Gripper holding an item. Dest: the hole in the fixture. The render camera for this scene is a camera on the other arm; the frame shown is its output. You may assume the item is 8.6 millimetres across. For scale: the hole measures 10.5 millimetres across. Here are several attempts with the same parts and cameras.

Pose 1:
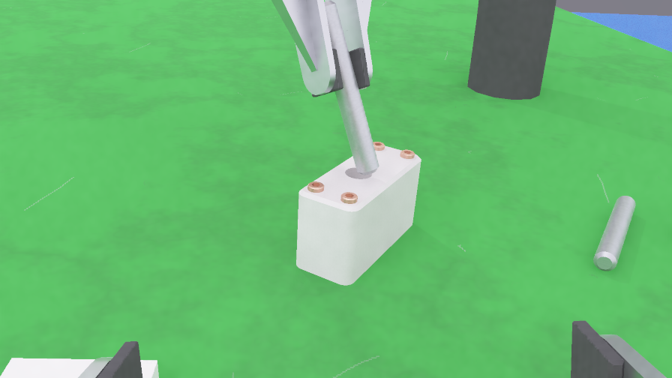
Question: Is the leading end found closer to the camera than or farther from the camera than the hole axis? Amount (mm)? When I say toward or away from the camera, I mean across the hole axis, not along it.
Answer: 4.4 mm closer
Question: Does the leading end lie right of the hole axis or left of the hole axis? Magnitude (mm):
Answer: 3.9 mm right
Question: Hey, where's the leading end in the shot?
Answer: (369, 172)
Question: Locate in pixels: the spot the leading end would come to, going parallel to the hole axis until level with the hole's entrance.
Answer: (368, 178)
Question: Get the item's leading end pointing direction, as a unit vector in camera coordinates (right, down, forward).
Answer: [0.27, 0.92, 0.29]

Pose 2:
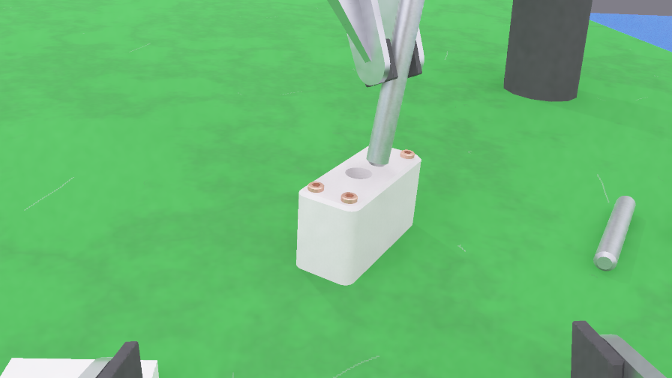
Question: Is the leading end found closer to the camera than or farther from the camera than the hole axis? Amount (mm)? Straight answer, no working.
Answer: 2.3 mm closer
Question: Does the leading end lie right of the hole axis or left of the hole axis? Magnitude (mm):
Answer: 6.5 mm right
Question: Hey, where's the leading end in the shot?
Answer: (376, 164)
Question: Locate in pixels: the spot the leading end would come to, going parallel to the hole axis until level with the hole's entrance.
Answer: (375, 177)
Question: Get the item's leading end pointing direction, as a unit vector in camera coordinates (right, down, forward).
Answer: [-0.18, 0.92, 0.35]

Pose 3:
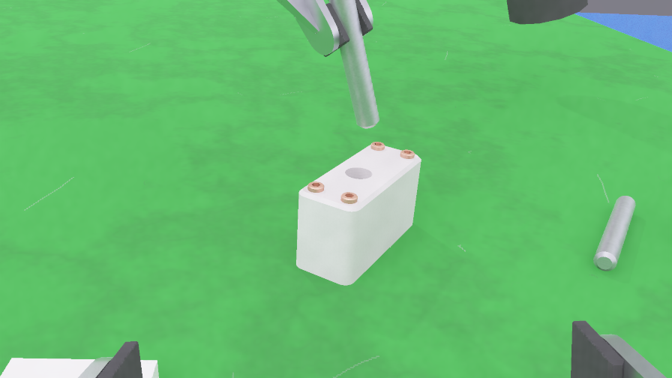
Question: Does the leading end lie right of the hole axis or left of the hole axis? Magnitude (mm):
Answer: 2.2 mm right
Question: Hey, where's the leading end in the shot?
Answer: (368, 124)
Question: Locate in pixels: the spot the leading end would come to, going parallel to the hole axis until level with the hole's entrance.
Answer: (364, 173)
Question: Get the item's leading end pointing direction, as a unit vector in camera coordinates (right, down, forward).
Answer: [0.22, 0.83, 0.51]

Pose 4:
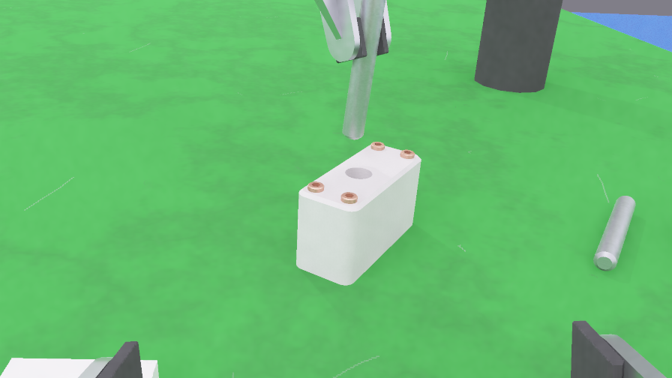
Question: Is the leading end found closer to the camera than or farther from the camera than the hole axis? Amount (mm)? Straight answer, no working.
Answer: 12.8 mm farther
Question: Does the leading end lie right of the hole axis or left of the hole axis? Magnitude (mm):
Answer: 3.6 mm left
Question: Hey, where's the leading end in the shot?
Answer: (352, 136)
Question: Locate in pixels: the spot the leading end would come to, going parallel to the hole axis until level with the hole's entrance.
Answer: (350, 159)
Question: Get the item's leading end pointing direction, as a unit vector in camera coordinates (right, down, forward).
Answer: [-0.13, 0.88, 0.47]

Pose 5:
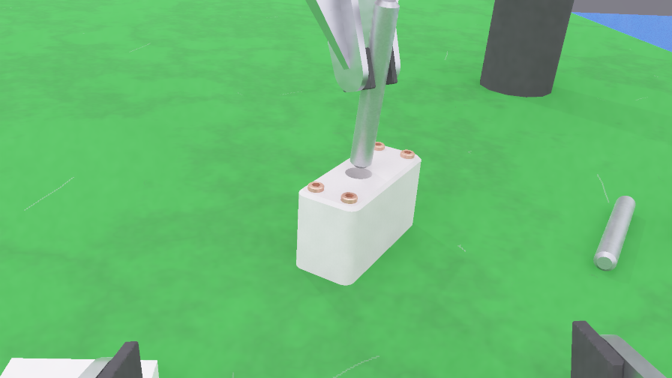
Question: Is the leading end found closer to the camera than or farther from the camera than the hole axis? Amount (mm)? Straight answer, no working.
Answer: 2.2 mm farther
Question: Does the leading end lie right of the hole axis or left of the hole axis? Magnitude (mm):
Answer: 0.3 mm right
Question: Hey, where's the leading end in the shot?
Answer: (360, 164)
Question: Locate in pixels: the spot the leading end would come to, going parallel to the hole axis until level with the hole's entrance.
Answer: (359, 170)
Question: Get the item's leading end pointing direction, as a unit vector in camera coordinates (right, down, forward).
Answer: [-0.12, 0.84, 0.53]
